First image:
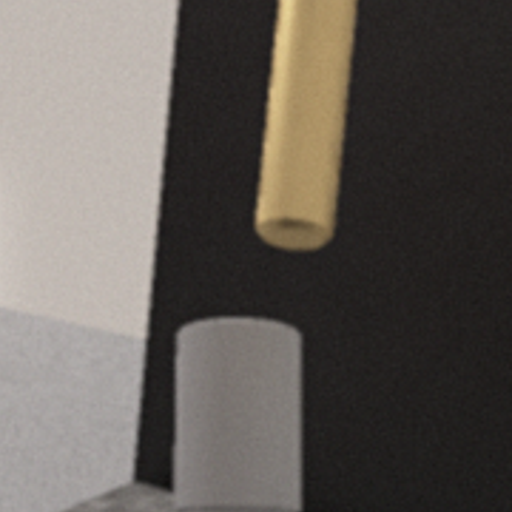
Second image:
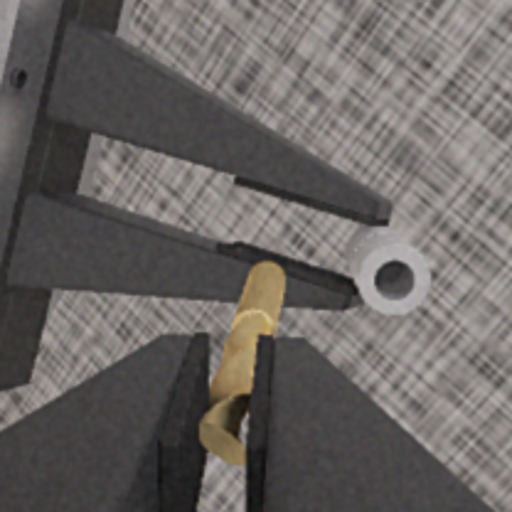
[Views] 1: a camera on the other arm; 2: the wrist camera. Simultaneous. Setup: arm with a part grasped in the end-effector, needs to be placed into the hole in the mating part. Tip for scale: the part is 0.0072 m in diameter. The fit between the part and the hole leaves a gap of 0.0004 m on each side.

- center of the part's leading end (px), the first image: (293, 239)
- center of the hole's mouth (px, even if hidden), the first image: (238, 334)
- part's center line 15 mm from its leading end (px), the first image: (309, 84)
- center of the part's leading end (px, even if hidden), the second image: (267, 279)
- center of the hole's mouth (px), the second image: (394, 280)
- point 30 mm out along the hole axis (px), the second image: (414, 308)
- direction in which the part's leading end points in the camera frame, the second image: [0.09, -0.25, 0.97]
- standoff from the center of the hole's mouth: 2.9 mm
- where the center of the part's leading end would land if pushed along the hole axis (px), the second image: (267, 277)
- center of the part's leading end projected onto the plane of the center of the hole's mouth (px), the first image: (293, 268)

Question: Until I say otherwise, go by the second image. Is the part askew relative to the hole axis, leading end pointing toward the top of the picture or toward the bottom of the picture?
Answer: up

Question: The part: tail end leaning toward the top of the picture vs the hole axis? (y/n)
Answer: no

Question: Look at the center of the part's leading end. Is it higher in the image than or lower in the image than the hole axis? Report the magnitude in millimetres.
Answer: higher, 0.5 mm

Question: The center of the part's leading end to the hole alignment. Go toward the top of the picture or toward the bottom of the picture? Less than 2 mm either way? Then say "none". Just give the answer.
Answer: none

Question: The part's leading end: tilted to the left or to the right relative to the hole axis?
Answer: right

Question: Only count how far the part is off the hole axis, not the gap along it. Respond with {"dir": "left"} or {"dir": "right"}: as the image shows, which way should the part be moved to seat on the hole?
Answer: {"dir": "right"}

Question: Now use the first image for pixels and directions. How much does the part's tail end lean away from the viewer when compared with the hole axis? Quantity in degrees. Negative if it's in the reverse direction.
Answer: -1
